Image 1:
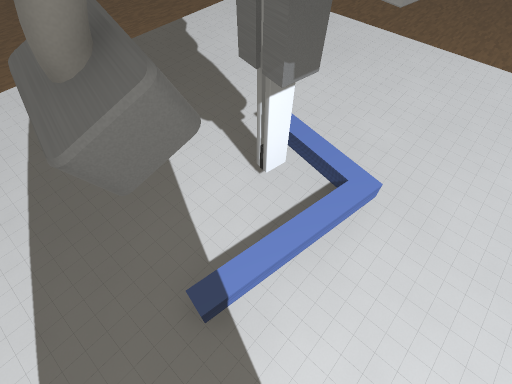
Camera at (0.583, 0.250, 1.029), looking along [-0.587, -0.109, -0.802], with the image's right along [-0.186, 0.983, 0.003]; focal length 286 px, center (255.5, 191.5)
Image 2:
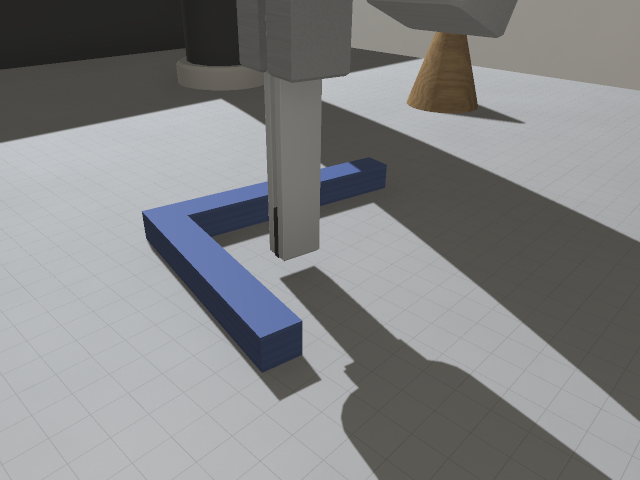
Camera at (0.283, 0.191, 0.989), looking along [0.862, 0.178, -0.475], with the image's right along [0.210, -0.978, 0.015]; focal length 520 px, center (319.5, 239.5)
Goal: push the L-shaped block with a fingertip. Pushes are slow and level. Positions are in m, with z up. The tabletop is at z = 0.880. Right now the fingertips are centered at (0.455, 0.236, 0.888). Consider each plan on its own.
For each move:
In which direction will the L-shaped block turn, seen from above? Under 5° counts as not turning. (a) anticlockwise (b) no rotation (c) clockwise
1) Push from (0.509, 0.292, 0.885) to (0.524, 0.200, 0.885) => c
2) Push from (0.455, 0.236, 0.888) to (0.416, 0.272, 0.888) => c
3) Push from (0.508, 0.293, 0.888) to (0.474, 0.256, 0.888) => b
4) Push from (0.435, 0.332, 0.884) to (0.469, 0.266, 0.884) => b
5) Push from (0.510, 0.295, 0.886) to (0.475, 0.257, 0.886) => b
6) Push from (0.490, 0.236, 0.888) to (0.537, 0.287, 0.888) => a
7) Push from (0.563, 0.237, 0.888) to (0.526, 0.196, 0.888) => c
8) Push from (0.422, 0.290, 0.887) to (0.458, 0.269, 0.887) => b
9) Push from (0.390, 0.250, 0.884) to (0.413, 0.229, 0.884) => a
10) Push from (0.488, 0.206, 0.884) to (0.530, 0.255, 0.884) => a
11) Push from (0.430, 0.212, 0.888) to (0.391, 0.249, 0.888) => c
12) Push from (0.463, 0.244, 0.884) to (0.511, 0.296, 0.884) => b
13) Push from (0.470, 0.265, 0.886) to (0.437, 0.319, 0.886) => b
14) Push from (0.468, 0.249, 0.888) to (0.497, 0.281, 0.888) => b
